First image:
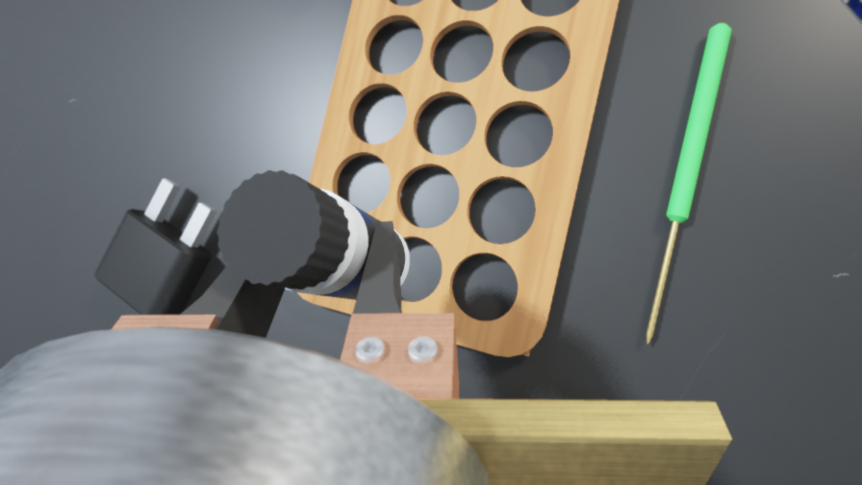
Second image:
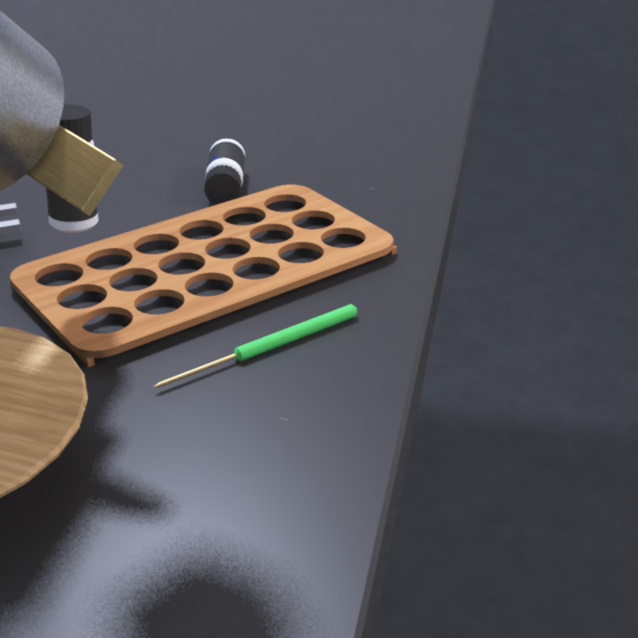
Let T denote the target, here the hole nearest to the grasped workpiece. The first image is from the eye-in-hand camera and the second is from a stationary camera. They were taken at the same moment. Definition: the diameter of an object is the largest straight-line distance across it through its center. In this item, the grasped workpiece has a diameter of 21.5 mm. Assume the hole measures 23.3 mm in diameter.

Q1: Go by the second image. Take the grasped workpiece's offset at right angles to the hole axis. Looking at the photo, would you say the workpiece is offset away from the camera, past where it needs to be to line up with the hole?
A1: No
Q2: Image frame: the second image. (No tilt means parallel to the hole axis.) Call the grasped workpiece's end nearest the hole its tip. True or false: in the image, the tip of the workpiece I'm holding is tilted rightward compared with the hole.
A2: False
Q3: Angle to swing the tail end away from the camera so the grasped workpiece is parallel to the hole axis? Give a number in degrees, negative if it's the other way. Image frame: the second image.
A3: -1
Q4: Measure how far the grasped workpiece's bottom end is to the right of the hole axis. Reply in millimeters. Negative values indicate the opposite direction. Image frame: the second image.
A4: 1.6
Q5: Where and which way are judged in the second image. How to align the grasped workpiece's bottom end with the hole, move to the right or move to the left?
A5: Left
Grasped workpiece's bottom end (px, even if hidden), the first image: (374, 262)
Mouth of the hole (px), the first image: (410, 269)
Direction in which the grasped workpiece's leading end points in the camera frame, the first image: [0.24, 0.17, 0.96]
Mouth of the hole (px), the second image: (82, 296)
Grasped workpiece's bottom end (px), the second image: (74, 224)
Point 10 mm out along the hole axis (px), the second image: (79, 277)
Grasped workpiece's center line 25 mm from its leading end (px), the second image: (70, 172)
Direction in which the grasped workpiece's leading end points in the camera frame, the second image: [-0.05, 0.87, 0.50]
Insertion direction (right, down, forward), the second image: [0.02, 0.85, 0.52]
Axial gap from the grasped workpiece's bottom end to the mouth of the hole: 38.1 mm
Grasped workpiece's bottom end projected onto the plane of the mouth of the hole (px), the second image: (85, 297)
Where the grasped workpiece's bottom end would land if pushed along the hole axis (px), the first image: (417, 268)
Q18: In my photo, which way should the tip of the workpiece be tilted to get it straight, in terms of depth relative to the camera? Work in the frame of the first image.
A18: Toward the camera
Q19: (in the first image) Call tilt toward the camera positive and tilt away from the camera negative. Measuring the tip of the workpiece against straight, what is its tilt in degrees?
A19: -2°
